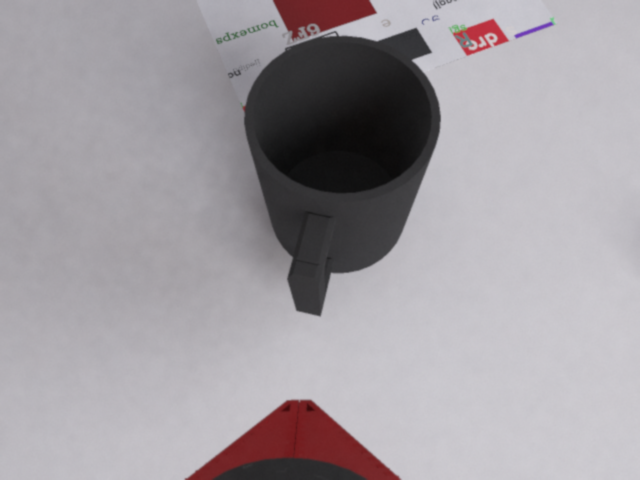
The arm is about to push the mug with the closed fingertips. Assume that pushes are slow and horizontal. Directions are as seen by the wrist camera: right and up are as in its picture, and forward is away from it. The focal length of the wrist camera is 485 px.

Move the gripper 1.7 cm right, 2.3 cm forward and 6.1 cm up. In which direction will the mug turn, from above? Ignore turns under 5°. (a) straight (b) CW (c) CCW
a

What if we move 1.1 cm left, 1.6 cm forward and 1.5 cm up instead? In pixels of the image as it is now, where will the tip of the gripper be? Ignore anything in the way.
(271, 360)

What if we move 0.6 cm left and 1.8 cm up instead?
(282, 365)

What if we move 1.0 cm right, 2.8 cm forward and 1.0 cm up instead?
(326, 365)
